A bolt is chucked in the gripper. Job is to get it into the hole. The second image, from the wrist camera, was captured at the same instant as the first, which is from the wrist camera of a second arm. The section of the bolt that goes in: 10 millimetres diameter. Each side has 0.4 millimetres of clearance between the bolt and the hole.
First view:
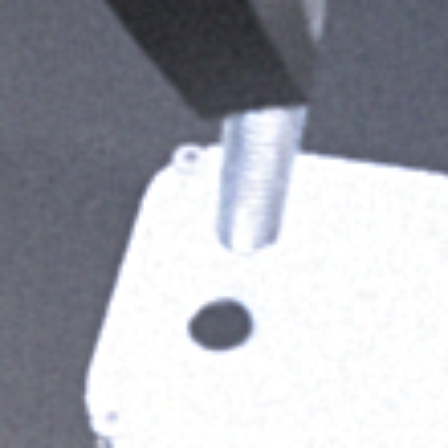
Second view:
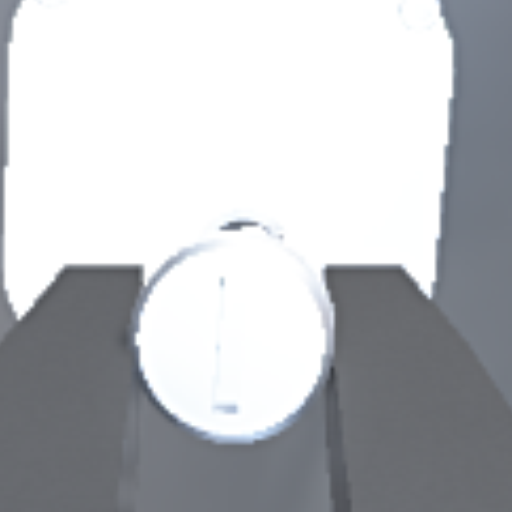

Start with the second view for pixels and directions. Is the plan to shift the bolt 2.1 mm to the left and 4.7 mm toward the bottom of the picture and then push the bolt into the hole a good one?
No. Tilt the bolt's back end 4° to the right and 6° toward the bottom of the picture, pivoting on its tip. Then make that move, and guide it straight in.
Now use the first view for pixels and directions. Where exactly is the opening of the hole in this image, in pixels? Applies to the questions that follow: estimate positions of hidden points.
(219,317)
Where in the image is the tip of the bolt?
(246,232)
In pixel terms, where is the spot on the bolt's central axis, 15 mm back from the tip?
(258,153)
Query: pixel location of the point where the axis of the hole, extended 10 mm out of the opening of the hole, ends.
(218,277)
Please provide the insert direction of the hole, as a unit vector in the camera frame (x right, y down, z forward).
[0.03, 0.48, 0.88]
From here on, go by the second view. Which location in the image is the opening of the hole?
(243,258)
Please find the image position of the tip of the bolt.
(260,263)
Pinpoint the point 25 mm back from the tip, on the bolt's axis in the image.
(249,292)
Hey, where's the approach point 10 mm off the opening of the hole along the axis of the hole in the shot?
(243,274)
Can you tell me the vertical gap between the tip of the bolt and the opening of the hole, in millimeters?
23.5
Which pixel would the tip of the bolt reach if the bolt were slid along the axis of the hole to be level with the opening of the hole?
(257,226)
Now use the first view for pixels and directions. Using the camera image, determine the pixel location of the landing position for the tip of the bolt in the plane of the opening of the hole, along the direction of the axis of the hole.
(247,331)
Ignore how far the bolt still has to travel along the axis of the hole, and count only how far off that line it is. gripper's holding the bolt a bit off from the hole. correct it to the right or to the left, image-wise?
to the left
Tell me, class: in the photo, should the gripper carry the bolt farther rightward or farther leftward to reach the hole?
It should carry it farther leftward.
